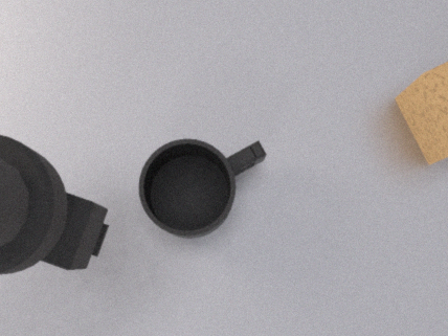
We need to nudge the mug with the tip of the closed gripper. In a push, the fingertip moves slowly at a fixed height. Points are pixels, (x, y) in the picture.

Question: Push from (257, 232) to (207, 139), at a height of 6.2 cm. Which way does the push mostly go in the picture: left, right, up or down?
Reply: up

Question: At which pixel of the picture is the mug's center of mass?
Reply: (196, 187)

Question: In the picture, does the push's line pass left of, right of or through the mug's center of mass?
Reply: Right of it

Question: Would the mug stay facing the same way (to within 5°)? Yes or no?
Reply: No
